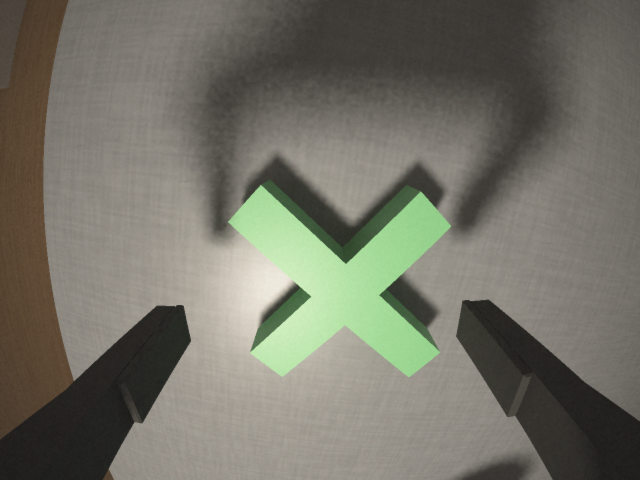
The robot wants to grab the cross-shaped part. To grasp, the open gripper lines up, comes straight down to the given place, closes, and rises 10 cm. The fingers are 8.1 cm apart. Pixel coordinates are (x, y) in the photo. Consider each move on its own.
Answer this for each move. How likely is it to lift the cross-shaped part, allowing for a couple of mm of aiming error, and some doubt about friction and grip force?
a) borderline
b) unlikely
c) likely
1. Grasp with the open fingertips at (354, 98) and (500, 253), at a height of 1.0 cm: b
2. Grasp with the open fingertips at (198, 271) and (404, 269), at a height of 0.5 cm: c
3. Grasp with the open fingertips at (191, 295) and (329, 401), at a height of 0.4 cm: a
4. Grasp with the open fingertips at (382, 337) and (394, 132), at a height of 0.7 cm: b
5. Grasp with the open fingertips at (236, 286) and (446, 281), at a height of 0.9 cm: c
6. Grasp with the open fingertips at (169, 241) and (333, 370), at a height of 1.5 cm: c
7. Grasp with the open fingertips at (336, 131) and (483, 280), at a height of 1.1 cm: c
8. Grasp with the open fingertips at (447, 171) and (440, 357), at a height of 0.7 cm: b
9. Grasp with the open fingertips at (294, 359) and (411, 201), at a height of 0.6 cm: b
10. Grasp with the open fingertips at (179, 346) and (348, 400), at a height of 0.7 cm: b
